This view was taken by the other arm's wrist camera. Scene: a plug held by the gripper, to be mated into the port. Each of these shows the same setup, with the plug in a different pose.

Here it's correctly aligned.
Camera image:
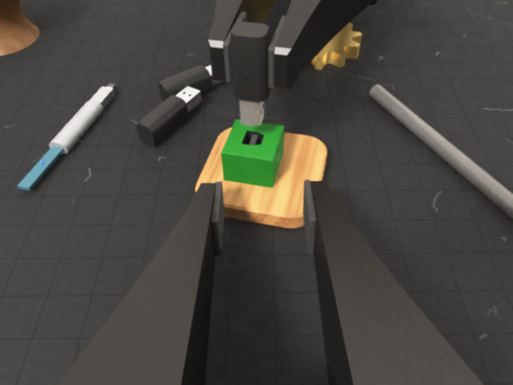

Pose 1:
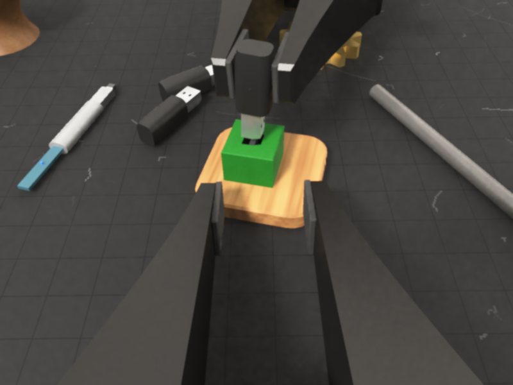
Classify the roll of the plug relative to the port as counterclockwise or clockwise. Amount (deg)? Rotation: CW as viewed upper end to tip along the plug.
Clockwise, 3 degrees

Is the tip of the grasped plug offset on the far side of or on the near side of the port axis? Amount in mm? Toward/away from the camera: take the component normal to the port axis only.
0 mm

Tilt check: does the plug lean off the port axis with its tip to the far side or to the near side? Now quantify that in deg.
Far side, 1 degree

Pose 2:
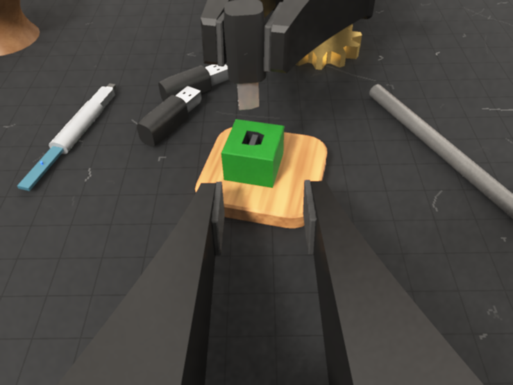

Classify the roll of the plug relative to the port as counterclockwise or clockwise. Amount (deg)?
Counterclockwise, 18 degrees

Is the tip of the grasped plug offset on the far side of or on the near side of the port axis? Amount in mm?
Near side, 1 mm

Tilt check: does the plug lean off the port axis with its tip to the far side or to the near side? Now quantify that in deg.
Far side, 3 degrees

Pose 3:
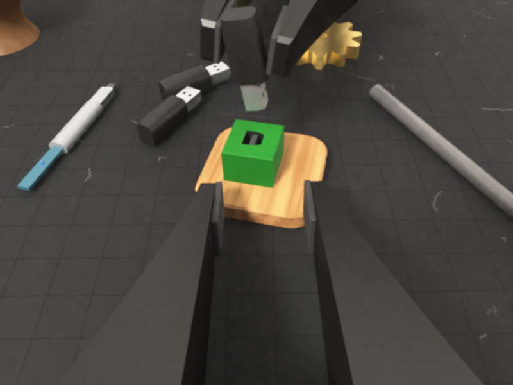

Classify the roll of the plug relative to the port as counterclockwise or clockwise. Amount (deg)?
Counterclockwise, 1 degree

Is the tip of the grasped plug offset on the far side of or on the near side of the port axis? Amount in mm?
Far side, 7 mm

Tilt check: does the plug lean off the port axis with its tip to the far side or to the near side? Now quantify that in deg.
Near side, 2 degrees

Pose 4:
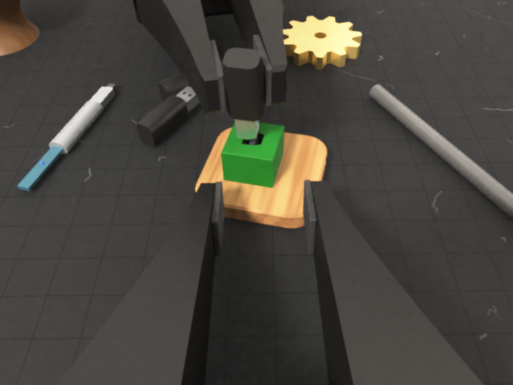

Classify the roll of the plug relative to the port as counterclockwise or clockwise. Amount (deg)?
Counterclockwise, 2 degrees

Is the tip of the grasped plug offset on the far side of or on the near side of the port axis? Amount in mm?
0 mm

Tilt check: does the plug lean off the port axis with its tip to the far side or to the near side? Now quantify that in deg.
Far side, 11 degrees

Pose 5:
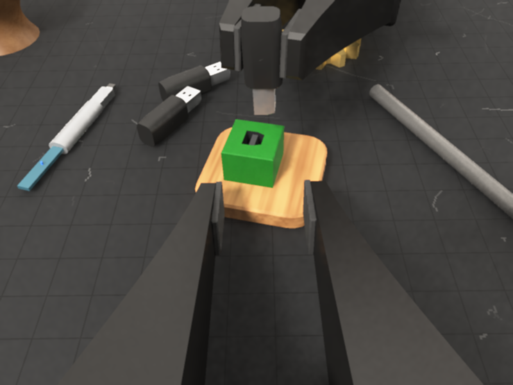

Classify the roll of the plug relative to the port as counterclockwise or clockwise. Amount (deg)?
Counterclockwise, 9 degrees

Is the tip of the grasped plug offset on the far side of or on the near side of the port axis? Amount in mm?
Near side, 2 mm

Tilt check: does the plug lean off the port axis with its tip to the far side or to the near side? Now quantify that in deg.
Far side, 2 degrees

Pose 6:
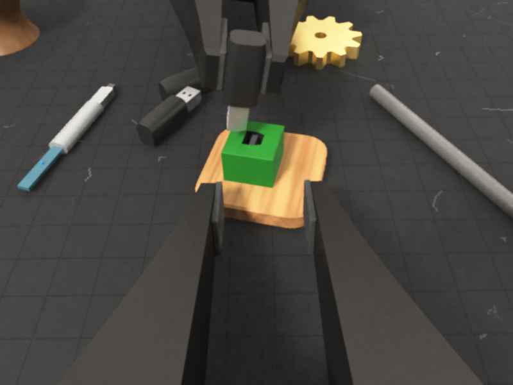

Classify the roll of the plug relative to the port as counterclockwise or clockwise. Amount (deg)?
Counterclockwise, 16 degrees

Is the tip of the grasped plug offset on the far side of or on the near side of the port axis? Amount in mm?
0 mm

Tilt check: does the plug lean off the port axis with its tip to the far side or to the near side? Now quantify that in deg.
Far side, 1 degree

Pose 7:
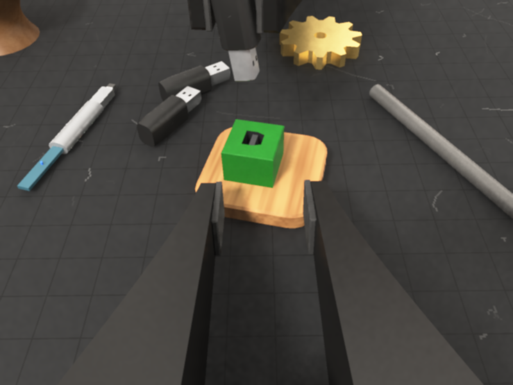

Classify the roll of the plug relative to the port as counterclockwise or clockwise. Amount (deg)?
Clockwise, 2 degrees

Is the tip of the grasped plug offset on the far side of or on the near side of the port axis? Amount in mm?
Far side, 4 mm

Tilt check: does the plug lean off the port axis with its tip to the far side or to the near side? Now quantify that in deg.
Near side, 6 degrees
